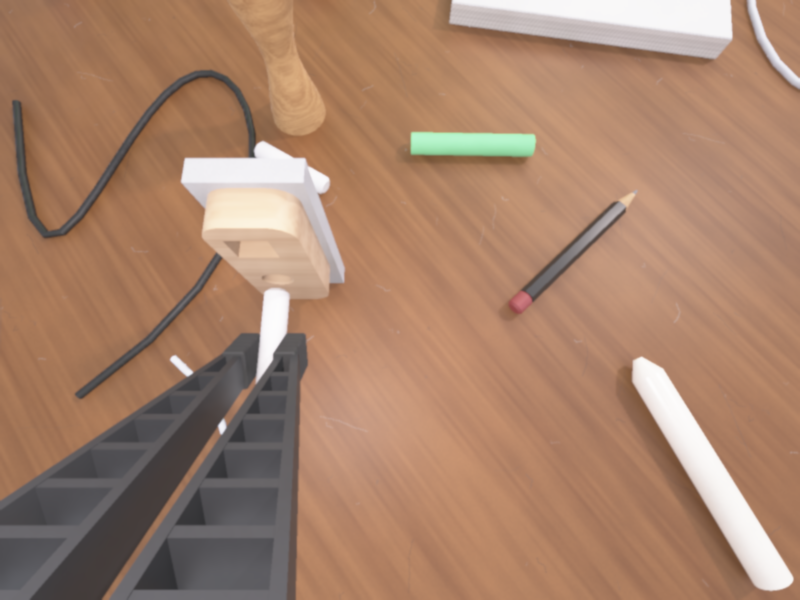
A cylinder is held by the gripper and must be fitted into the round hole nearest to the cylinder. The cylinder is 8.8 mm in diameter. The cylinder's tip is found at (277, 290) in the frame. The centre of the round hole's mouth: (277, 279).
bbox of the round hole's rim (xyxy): [263, 274, 292, 283]
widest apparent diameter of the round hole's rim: 29 px
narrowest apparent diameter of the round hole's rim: 9 px
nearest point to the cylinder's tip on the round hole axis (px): (277, 290)
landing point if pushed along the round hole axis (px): (278, 279)

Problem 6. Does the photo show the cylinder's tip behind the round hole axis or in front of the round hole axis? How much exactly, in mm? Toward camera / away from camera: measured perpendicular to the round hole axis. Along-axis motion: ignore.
0.1 mm behind
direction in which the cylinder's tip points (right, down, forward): [0.00, -0.96, 0.28]
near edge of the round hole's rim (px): (278, 275)
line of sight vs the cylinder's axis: 73°
